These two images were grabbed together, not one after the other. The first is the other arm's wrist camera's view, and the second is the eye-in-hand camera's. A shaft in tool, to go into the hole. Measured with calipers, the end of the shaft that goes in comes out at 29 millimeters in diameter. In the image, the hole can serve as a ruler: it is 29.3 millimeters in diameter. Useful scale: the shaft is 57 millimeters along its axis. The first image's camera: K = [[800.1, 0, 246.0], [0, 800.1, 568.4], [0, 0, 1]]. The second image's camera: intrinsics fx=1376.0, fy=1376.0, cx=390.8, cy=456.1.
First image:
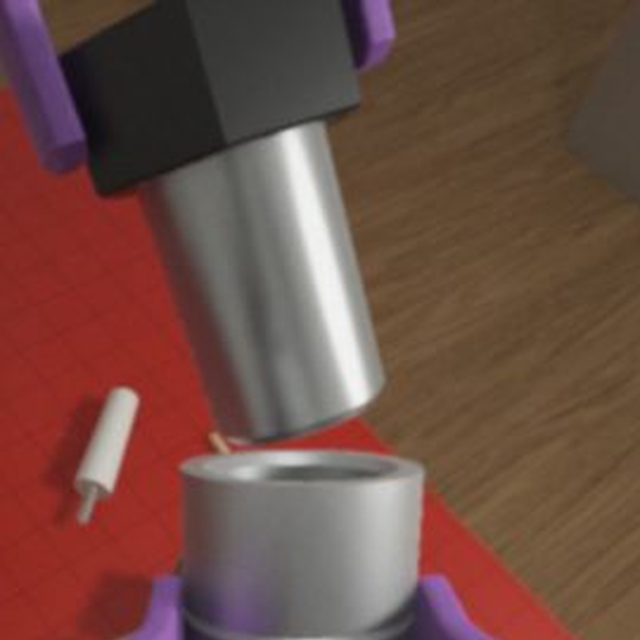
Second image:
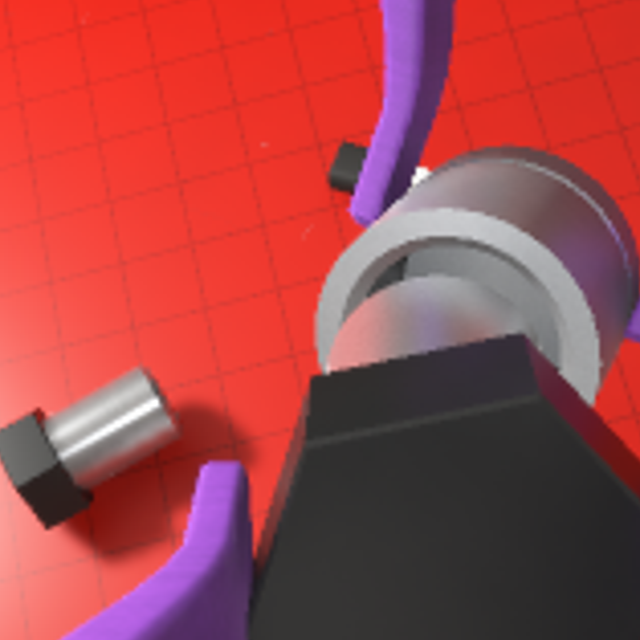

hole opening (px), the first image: (300, 465)
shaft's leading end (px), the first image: (302, 415)
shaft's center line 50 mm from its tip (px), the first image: (206, 84)
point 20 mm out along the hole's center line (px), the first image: (302, 343)
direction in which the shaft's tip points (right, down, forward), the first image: [0.30, 0.87, 0.40]
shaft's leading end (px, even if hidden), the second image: (435, 376)
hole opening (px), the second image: (453, 352)
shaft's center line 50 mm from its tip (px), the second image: (457, 558)
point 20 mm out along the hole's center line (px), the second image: (409, 412)
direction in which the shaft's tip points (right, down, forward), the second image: [-0.02, -0.42, 0.91]
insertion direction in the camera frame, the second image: [0.32, -0.44, 0.84]
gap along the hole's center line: 8.4 mm
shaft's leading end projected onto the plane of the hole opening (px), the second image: (452, 352)
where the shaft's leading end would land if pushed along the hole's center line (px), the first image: (301, 465)
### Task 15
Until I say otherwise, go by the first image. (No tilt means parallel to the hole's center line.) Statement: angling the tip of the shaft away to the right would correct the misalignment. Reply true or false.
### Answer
false
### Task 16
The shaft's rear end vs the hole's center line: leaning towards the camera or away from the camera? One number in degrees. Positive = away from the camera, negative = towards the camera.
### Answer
-10
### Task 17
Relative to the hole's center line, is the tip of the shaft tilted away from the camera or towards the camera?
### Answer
away
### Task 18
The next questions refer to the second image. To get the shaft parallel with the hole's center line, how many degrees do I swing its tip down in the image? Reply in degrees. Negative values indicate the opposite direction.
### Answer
-3
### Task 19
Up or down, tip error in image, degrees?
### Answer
Down 3°
